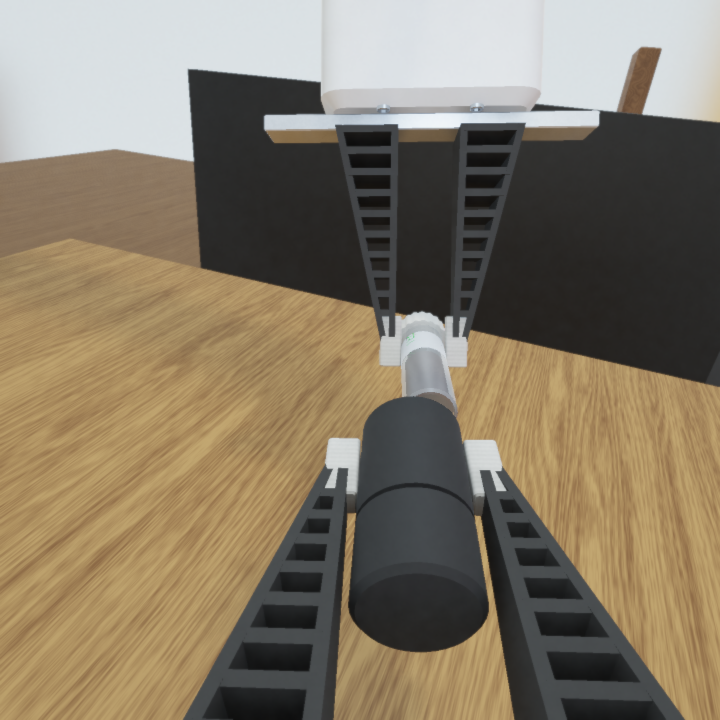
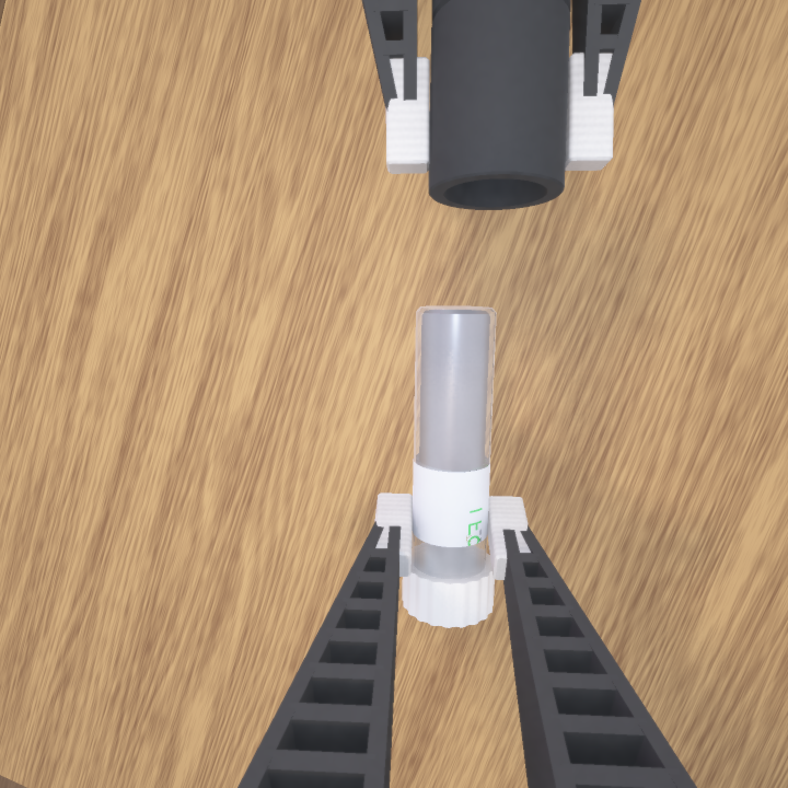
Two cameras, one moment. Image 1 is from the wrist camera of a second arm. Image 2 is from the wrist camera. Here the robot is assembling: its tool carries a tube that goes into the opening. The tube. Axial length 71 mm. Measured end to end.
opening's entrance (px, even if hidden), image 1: [411, 435]
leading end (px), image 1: [430, 414]
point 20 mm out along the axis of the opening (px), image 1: [409, 394]
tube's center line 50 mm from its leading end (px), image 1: [422, 354]
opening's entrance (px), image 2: [495, 194]
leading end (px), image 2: [456, 307]
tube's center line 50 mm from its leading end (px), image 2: [449, 519]
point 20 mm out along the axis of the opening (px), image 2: [492, 293]
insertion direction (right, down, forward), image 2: [0.02, -1.00, -0.07]
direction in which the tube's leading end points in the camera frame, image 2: [0.01, -0.98, -0.19]
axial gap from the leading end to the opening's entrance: 22.2 mm
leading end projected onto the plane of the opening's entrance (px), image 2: [458, 205]
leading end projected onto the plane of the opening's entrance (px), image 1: [434, 460]
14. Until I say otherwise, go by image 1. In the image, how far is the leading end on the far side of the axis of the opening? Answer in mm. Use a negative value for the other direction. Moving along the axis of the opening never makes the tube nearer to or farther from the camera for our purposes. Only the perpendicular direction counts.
9.4
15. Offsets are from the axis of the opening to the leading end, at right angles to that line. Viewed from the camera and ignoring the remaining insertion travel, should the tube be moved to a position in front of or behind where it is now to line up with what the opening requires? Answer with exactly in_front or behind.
in_front
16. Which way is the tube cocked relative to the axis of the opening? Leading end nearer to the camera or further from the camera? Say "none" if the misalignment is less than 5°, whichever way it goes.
nearer
